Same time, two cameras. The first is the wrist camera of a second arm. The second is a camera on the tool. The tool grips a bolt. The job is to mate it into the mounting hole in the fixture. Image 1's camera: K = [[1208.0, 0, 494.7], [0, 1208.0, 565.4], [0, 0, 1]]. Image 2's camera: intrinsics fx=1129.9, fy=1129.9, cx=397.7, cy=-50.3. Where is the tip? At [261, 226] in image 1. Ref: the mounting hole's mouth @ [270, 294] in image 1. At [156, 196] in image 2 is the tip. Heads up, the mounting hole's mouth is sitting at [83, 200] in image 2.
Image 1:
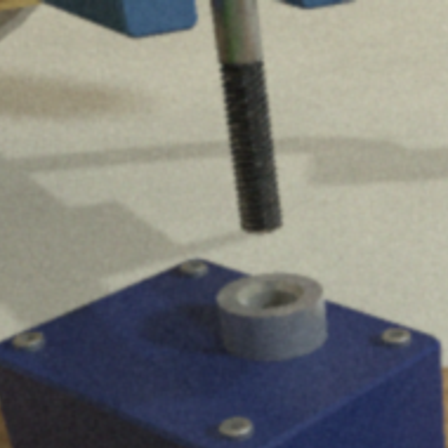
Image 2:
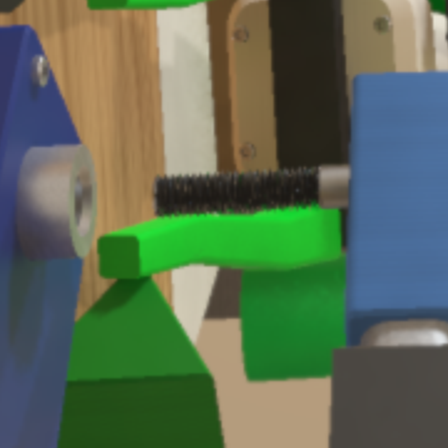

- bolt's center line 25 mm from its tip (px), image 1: [237, 35]
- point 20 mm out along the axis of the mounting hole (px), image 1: [252, 154]
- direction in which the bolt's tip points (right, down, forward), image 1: [0.01, 0.80, 0.60]
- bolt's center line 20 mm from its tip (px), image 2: [303, 188]
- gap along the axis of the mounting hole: 10.0 mm
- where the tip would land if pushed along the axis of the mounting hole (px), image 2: [83, 200]
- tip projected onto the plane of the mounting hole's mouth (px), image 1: [270, 293]
